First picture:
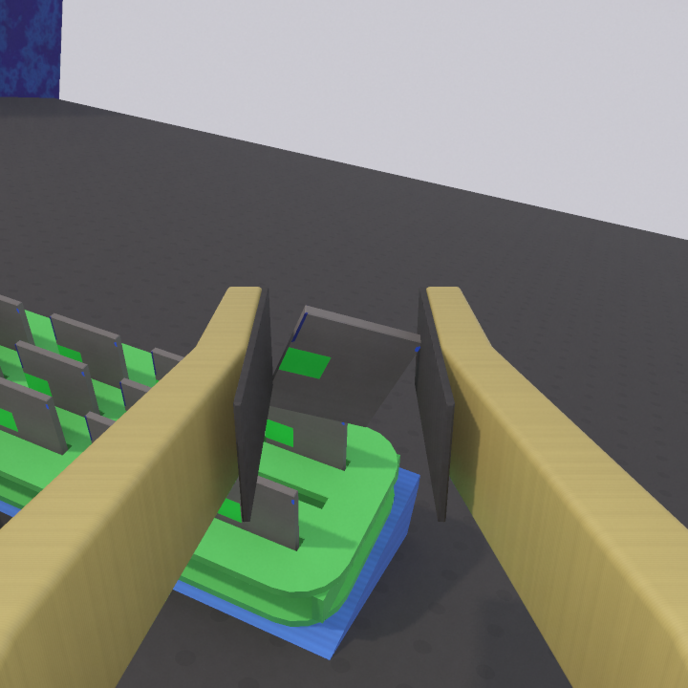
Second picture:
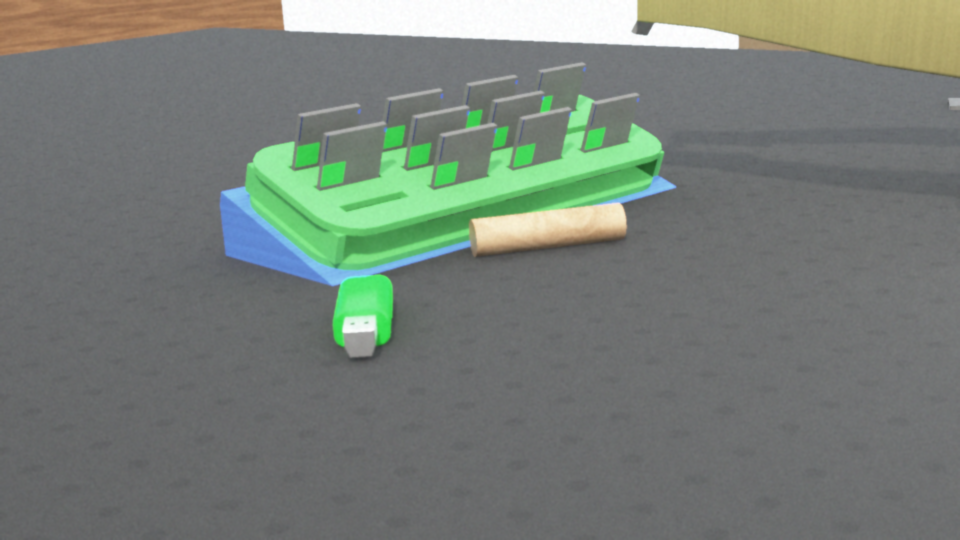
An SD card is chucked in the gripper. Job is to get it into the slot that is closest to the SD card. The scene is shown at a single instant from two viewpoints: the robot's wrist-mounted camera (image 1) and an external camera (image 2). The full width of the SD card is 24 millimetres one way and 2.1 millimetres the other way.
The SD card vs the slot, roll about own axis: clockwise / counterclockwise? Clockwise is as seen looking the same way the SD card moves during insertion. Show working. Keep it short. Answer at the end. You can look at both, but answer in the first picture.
Across its leading end, its midline runs from (262, 400) to (365, 423)
Matched to the slot, that would run from (269, 383) to (360, 441)
So it's rolled about 24° counterclockwise
Answer: Counterclockwise
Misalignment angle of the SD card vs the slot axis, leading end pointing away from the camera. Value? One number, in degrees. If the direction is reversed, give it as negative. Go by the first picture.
+12
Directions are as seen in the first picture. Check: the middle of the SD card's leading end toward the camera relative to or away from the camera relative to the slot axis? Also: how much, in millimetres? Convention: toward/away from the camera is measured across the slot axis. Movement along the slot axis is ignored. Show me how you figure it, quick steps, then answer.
The first picture: leading end at (314, 412), slot at (281, 486)
The second picture: leading end at (638, 34), slot at (577, 128)
Let g be the gap along the axis, d the offset away from the first picture's camera, and s the offset to the right in the first picture
s ≈ 8.4 mm
In the first picture it looks 15.7 mm out along the axis: 0.64 g + 0.77 d - 0.02 s = 15.7
In the second picture it looks 38.6 mm out along the axis: 0.92 g + 0.08 d + 0.39 s = 38.6
Solving: g = 39.5 mm, d = -12.2 mm
Answer: Toward, 12.2 mm
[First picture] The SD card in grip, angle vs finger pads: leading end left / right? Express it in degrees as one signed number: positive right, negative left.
-19
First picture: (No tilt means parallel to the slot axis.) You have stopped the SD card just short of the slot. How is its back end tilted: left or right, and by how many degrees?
Right, 17°
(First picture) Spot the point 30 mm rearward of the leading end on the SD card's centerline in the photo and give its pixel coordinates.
(361, 330)
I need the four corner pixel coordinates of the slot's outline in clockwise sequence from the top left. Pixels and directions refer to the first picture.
(243, 465), (328, 497), (321, 508), (235, 475)
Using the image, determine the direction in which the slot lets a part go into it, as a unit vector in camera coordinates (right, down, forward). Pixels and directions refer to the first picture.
[-0.03, 0.77, 0.64]
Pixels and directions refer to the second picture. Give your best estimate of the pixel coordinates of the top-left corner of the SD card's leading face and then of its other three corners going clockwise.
(629, 32), (642, 33), (647, 36), (635, 34)
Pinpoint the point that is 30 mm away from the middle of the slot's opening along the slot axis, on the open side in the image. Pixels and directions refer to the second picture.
(595, 55)
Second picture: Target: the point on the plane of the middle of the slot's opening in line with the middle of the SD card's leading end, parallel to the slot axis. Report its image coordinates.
(614, 131)
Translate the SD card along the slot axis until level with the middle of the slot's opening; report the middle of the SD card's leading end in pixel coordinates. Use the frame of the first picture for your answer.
(314, 523)
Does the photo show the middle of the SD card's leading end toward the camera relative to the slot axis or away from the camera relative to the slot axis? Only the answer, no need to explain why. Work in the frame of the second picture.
Away
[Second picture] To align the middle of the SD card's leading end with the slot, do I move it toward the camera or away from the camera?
Toward
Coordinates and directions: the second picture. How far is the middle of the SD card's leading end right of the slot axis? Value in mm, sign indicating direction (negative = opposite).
+13.7
